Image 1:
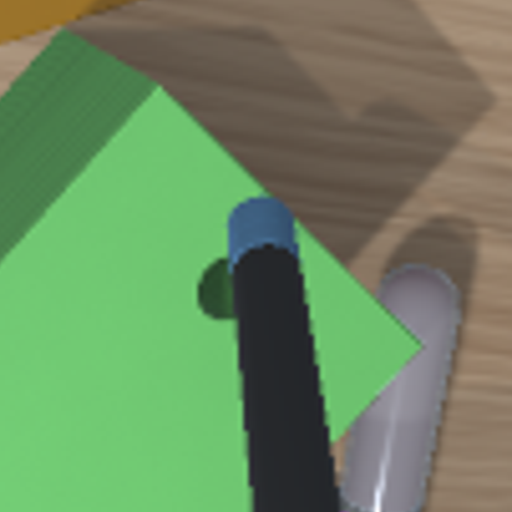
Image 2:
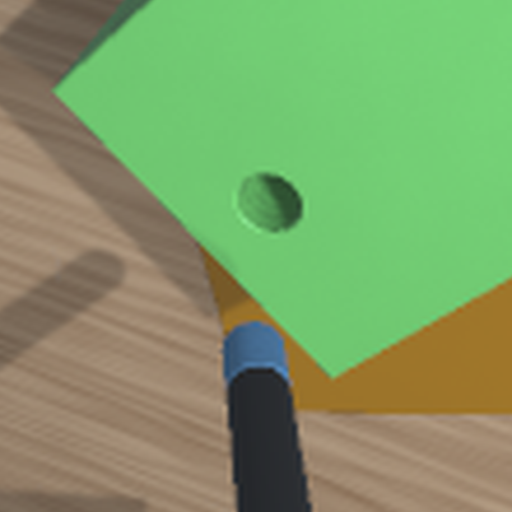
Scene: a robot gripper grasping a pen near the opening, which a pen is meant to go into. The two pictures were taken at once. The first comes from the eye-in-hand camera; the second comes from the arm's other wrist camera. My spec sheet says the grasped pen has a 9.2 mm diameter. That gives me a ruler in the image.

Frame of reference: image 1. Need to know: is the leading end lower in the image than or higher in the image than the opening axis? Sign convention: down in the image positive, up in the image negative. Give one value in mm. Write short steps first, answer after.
Leading end at (260, 222), opening at (229, 288)
Gap along the axis ≈ 15.1 mm
Pushed straight in, it lands at (218, 193)
Its miss has a component of 97.0 px up in the image
Scale that way ≈ 6.47 px/mm
Offset = 97.0 / 6.47 = 15.0 mm
=> -15.0
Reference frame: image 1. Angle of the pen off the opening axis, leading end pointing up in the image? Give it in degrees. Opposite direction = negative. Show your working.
Leading end at (260, 222)
50 mm back along its center line: (287, 438)
If it were straight, that would be at (446, 352)
The difference has a component of 79.3 px down in the image
At about 8.44 px/mm, that's 79.3 / 8.44 = 9.4 mm
Its rear end leans asin(9.4 / 50) = 11° that way, so its leading end points up in the image
=> 11
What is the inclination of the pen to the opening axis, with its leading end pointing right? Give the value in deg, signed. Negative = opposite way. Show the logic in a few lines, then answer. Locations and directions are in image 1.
Leading end at (260, 222)
50 mm back along its center line: (287, 438)
If it were straight, that would be at (446, 352)
The difference has a component of 139.5 px left
At about 8.33 px/mm, that's 139.5 / 8.33 = 16.7 mm
Its rear end leans asin(16.7 / 50) = 20° that way, so its leading end points right
=> 20
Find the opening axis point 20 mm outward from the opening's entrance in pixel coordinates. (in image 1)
(285, 335)
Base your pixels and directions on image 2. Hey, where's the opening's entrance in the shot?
(268, 204)
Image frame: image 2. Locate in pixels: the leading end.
(252, 346)
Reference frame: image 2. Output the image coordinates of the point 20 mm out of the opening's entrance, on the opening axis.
(228, 280)
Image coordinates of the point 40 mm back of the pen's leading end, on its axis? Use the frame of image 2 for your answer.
(272, 496)
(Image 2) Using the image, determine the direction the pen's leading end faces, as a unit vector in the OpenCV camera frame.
[0.01, -0.53, 0.85]
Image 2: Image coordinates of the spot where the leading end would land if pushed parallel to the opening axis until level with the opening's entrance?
(280, 288)
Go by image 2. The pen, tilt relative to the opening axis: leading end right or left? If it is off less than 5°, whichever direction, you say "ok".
Left
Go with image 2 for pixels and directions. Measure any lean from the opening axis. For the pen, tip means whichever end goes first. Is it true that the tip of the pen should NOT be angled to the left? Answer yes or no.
yes
